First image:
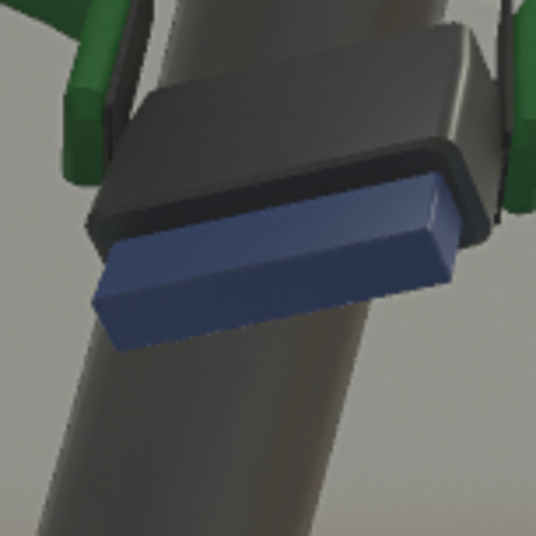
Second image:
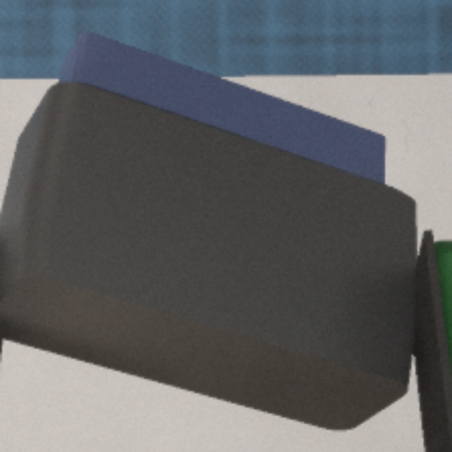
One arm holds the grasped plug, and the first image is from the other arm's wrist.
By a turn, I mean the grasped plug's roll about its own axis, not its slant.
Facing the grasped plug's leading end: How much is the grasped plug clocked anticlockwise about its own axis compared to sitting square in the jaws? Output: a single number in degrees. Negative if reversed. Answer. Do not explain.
24
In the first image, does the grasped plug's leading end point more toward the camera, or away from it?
Toward
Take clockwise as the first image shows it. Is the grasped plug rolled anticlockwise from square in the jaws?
Yes
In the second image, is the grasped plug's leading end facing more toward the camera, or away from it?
Away
